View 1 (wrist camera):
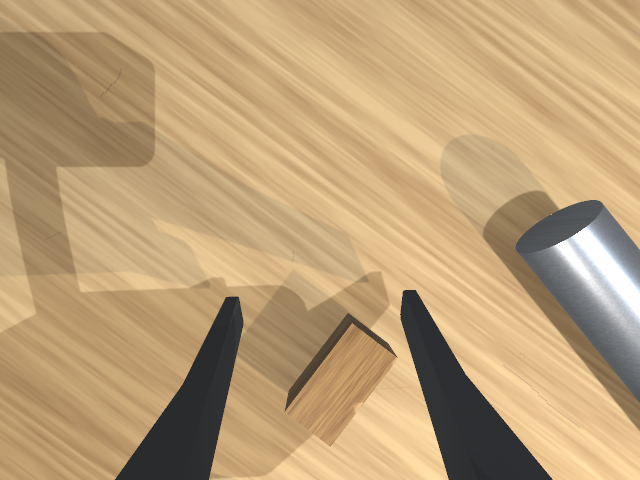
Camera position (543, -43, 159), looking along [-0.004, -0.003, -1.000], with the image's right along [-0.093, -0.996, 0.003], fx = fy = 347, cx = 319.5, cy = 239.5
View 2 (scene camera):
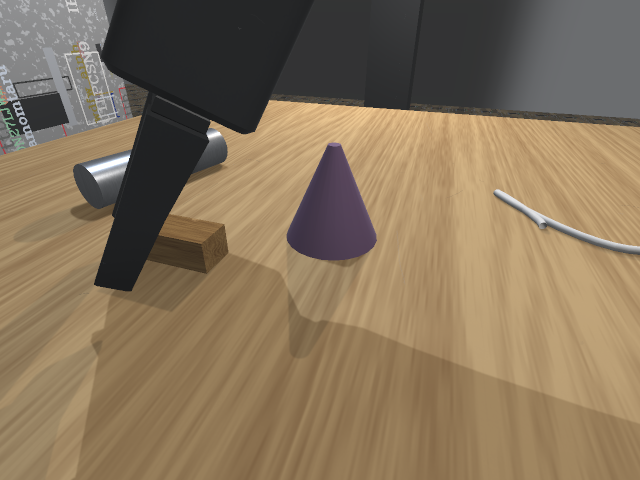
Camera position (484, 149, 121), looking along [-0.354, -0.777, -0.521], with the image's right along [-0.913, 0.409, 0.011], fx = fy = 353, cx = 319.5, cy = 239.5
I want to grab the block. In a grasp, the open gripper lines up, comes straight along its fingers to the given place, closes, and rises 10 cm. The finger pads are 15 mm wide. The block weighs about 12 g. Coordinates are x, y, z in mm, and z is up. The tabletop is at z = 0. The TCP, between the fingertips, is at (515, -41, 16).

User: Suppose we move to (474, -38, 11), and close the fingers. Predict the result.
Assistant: It's held firmly, and lifts cleanly.

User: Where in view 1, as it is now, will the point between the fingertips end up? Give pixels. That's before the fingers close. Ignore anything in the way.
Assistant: (322, 401)

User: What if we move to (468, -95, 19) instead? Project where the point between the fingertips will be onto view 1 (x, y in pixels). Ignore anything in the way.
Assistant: (463, 410)

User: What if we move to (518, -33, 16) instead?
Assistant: (302, 300)

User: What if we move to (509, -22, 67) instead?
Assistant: (253, 372)
